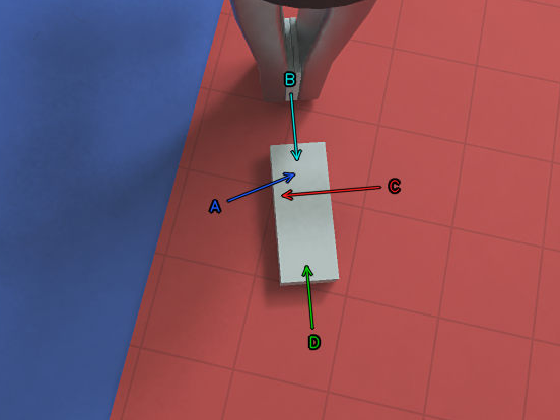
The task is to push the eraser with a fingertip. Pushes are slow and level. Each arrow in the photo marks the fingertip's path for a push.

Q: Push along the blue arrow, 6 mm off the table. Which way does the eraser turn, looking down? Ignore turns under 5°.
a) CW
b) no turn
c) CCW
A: a
